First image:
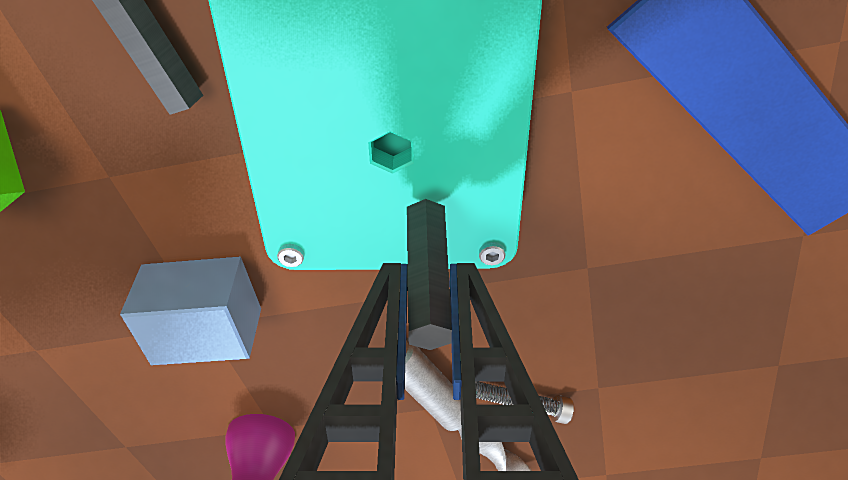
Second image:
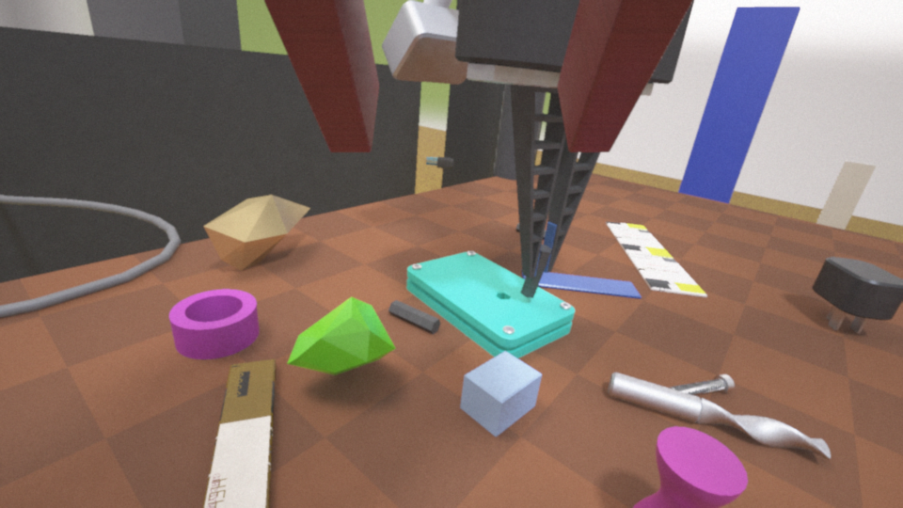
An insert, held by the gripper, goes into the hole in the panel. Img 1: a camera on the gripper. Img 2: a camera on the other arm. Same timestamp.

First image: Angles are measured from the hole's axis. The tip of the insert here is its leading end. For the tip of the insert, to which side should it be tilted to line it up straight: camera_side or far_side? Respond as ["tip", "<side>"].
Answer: ["tip", "far_side"]
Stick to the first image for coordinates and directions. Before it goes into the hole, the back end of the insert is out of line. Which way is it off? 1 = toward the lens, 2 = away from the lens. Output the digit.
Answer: 2
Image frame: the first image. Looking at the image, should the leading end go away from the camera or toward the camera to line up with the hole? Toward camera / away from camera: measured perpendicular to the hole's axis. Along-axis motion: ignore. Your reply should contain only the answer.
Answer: Toward
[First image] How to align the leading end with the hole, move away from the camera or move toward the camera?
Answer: Toward
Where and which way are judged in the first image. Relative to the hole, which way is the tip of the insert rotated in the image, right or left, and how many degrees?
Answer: Left, 2.1 degrees
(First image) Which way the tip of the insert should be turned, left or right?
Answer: It should be turned to the right.
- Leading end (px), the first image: (425, 213)
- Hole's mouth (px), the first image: (391, 152)
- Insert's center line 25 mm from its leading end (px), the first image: (429, 321)
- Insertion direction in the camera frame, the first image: [0.00, -0.67, 0.74]
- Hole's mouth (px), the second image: (503, 295)
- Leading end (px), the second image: (527, 293)
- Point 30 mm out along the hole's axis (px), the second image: (511, 245)
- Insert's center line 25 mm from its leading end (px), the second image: (542, 253)
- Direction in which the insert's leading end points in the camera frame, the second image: [-0.21, 0.85, 0.48]
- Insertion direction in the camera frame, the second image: [-0.09, 0.91, 0.40]
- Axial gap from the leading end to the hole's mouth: 5.0 mm
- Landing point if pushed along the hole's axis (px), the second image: (526, 301)
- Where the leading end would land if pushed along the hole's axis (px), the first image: (425, 197)
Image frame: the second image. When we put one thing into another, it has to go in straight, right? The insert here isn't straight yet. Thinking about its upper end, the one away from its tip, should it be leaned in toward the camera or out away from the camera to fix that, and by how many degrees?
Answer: Out away from the camera, 4.3 degrees.
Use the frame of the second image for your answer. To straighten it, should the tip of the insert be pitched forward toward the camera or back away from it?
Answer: The tip should be pitched forward toward the camera.
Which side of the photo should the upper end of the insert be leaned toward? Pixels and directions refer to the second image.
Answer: The left.
